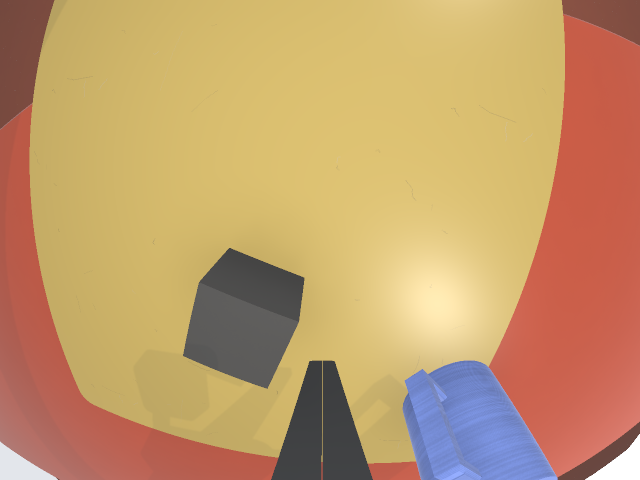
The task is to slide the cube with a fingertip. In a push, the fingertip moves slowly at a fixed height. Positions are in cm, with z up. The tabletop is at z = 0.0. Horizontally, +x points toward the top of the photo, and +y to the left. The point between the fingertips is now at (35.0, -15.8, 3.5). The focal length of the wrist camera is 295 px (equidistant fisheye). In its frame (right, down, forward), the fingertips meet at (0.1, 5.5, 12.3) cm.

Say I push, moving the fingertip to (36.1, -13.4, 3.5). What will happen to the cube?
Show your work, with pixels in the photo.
The push goes from (322, 363) to (265, 341).
In the photo, it goes mostly left.
The center of mass is at (245, 316). Projected to the push's height, it's at (238, 333).
The push's line passes through the center of mass.
Pushing left, through the center of mass, slides it with almost no turn.
Answer: It slides along with almost no turn.
